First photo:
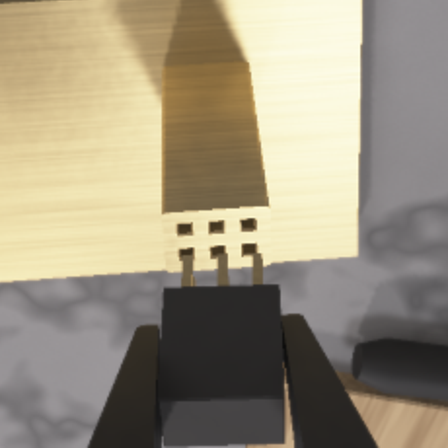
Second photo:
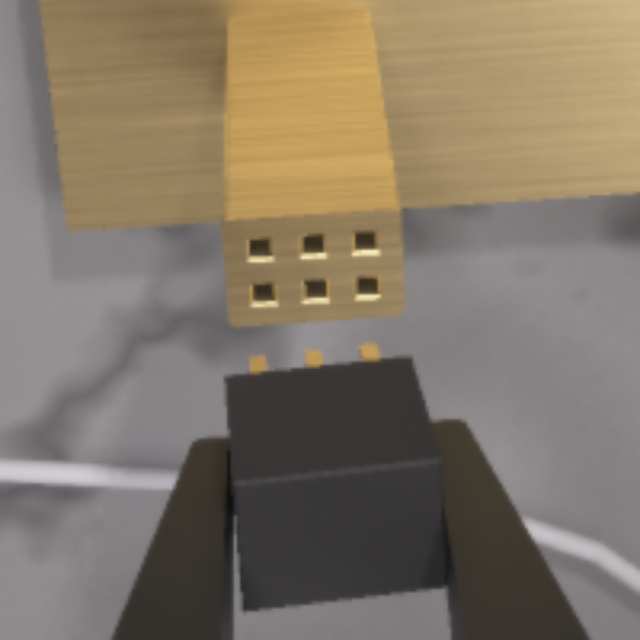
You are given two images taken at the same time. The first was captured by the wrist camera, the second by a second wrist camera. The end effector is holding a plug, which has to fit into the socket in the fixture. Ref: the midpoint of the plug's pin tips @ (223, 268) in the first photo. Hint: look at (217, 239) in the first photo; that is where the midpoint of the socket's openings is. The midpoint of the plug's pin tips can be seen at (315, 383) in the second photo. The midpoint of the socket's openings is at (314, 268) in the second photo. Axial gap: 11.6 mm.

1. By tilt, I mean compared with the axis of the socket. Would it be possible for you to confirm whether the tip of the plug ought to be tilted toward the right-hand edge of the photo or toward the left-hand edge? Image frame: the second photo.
It ought to be tilted toward the right-hand edge.
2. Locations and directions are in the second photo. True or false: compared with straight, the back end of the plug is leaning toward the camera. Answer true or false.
true
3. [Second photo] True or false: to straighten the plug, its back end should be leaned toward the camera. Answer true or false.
false
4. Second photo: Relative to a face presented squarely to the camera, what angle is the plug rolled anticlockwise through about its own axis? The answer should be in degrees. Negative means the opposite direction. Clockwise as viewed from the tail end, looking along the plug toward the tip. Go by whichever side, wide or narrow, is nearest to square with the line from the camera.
-5
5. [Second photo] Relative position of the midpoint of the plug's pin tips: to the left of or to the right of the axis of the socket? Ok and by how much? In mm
0.5 mm left
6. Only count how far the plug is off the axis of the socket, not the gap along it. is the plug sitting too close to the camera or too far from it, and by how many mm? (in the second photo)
too far from the camera, 4.5 mm
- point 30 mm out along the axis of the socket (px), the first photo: (227, 389)
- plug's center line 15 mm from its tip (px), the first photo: (223, 357)
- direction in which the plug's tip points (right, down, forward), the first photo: [0.00, -0.59, 0.81]
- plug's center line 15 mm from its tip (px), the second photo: (330, 471)
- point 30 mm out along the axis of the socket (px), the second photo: (327, 482)
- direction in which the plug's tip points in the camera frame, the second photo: [-0.11, -0.19, 0.98]
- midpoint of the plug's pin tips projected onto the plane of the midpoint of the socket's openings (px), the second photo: (311, 308)
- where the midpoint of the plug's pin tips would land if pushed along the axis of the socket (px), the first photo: (219, 217)
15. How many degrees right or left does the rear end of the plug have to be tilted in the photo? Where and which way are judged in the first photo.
4° right.
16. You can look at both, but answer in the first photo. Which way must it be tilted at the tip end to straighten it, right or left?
left
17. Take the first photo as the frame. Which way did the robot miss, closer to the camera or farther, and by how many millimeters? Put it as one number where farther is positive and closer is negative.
-4.5 mm
